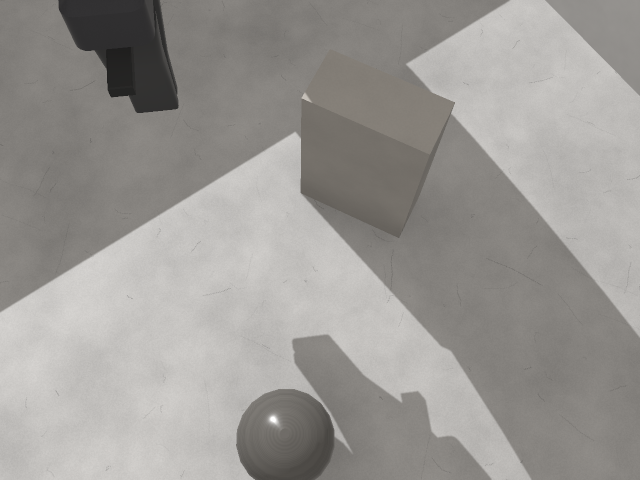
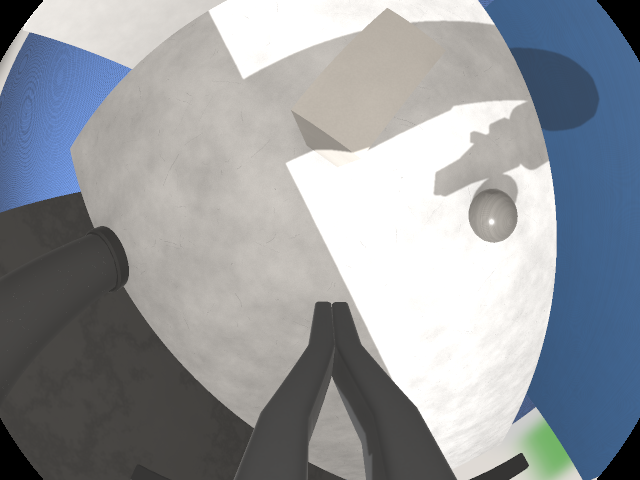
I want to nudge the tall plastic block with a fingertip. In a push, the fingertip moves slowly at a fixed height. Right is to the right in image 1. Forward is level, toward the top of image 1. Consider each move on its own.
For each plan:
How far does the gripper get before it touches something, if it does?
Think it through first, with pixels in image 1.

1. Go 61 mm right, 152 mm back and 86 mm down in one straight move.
Path of the gripper's tip: (156, 98) to (278, 431)
Height above the table: 115 mm to 29 mm
After 156 mm, a finger hits the ball at (279, 395).
Answer: About 156 mm

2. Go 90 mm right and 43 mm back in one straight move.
Path of the gripper's tip: (156, 98) to (339, 178)
Height above the table: 115 mm to 115 mm
Nothing is in the way.
Answer: All the way

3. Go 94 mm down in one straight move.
Path of the gripper's tip: (156, 98) to (184, 180)
Height above the table: 115 mm to 21 mm
After 87 mm, the body of the gripper hits the tall plastic block at (310, 82).
Answer: About 87 mm
